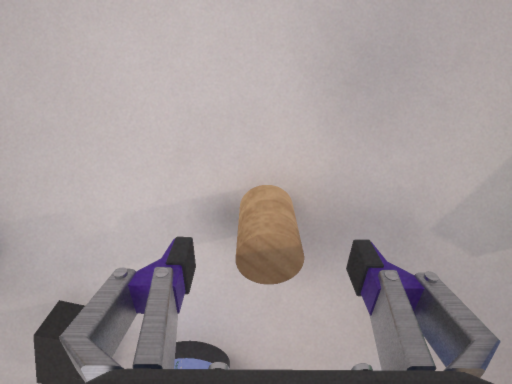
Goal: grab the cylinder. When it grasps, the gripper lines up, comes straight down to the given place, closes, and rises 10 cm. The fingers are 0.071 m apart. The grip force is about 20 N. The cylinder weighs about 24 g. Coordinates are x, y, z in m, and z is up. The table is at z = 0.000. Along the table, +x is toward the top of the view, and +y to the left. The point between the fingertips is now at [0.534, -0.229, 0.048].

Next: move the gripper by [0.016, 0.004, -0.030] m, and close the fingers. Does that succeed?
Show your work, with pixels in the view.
Open fingertips: [193, 189] and [329, 192]
Their height above the table: 0.019 m
Way in: clear.
The fingers overlap it by 0.027 m from their tips.
They only catch its edge, so the first finger pushes it aside.
Answer: No.

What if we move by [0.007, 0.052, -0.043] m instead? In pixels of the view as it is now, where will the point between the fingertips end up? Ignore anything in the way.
[179, 193]
